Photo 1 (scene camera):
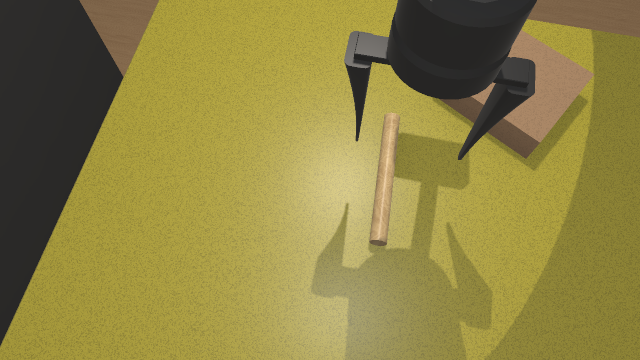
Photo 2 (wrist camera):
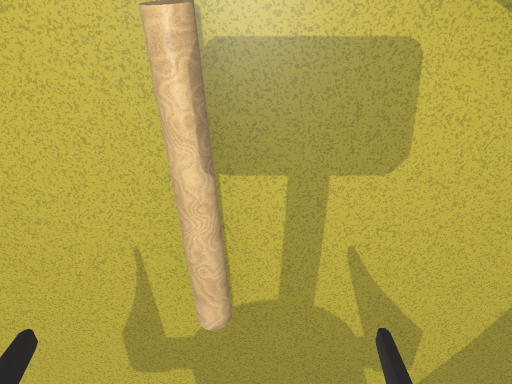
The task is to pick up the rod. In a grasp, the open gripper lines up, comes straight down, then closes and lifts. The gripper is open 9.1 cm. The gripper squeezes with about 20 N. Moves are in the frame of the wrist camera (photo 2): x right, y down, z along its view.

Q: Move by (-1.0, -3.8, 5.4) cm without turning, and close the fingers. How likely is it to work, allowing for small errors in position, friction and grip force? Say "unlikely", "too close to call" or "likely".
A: too close to call
